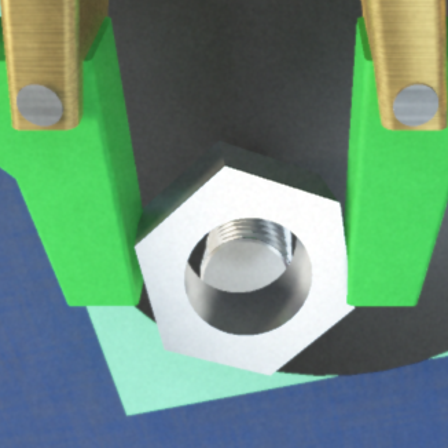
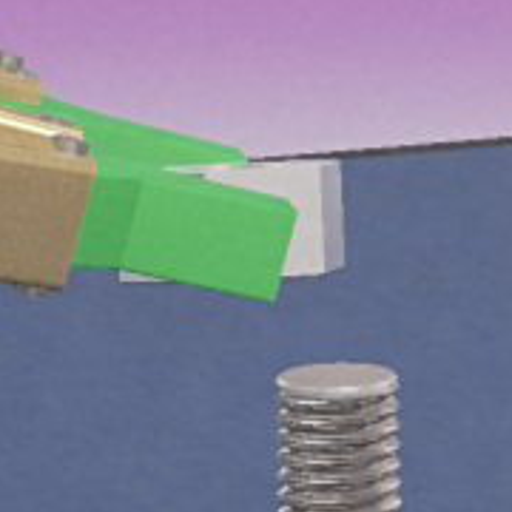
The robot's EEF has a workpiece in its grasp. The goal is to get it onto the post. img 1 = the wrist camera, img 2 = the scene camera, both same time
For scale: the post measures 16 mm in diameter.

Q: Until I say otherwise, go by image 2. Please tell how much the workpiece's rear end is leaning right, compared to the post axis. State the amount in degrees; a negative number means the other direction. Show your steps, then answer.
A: Leading end at [234, 275]
10 mm back along its center line: [230, 195]
If it were straight, that would be at [232, 196]
The difference has a component of 2.1 px left
At about 8.04 px/mm, that's 2.1 / 8.04 = 0.3 mm
Its rear end leans asin(0.3 / 10) = 2° that way, so its leading end points right
Answer: -2
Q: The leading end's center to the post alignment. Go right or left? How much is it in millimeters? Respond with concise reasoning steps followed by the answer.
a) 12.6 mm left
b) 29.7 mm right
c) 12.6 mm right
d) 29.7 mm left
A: Leading end at [234, 275], post at [336, 375]
Gap along the axis ≈ 13.7 mm
Pushed straight on, it lands at [236, 381]
Its miss has a component of 100.3 px left
Scale that way ≈ 7.95 px/mm
Offset = 100.3 / 7.95 = 12.6 mm
Answer: c
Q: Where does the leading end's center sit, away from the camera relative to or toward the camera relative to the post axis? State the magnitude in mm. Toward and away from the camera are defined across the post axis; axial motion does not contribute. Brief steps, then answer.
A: Image 2: leading end at [234, 275], post at [336, 375]
Image 1: leading end at [240, 240], post at [245, 281]
Let g be the gap along the axis, d the offset away from image 2's camera, and s the offset to the right in image 2
s ≈ -12.6 mm
In image 2 it looks 12.9 mm out along the axis: 0.98 g + 0.21 d = 12.9
In image 1 it looks -1.4 mm across the axis (right is positive): 1.0 d - 0.06 s = -1.4
Solving: g = 13.6 mm, d = -2.2 mm
Answer: 2.2 mm toward
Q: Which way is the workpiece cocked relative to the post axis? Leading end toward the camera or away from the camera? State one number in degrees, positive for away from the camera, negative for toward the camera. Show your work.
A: If it were straight, the workpiece would be seen about 79° from end-on
It's seen about 86° from end-on
Its rear end leans 86 - 79 = 7° away from the camera, so its leading end points toward the camera
Answer: -7
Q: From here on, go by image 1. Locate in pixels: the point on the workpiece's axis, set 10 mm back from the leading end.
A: [246, 267]
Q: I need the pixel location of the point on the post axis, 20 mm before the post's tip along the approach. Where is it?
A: [240, 339]
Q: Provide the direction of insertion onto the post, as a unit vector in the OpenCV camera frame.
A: [-0.01, -0.44, 0.90]
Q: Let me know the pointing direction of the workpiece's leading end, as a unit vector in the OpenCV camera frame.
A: [-0.14, -0.43, 0.89]
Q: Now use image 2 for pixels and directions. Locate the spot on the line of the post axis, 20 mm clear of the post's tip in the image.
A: [333, 220]
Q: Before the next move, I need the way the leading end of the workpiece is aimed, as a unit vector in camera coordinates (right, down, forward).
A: [0.04, 1.00, 0.04]
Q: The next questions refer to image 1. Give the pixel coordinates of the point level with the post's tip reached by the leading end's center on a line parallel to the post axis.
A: [244, 209]
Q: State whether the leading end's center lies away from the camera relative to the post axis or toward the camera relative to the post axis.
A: Toward
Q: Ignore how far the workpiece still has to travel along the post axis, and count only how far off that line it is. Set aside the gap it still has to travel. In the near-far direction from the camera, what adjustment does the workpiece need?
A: Move it farther from the camera.
